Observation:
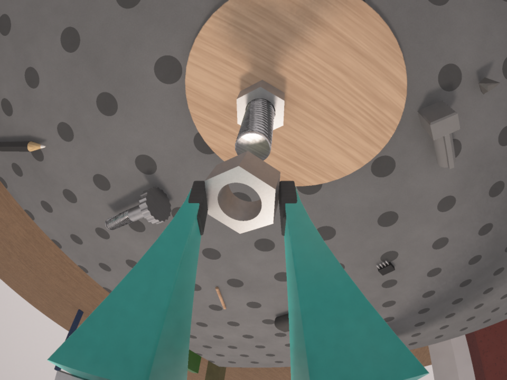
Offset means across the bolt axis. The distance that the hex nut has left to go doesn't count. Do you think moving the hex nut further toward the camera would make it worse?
No
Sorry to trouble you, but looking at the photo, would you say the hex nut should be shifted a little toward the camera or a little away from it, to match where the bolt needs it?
toward
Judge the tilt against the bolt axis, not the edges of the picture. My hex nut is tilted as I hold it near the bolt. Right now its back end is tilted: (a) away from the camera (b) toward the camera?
b
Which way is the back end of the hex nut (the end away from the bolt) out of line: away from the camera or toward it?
Toward it
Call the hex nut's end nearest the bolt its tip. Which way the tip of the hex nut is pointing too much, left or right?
It points too much to the right.
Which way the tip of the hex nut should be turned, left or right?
It should be turned to the left.
